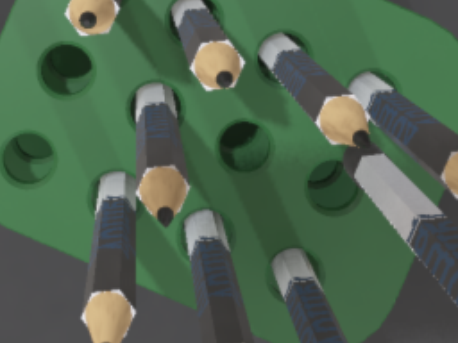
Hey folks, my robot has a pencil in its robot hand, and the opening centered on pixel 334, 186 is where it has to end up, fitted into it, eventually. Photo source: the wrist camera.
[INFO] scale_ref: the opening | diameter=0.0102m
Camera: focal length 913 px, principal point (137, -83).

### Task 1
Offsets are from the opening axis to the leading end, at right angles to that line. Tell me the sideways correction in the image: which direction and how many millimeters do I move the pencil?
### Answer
Left, 3.8 mm

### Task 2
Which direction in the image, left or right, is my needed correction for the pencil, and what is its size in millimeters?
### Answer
Left, 3.8 mm

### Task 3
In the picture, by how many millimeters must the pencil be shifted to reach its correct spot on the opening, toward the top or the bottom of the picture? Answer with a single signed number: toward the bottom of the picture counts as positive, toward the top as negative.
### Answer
+7.4 mm
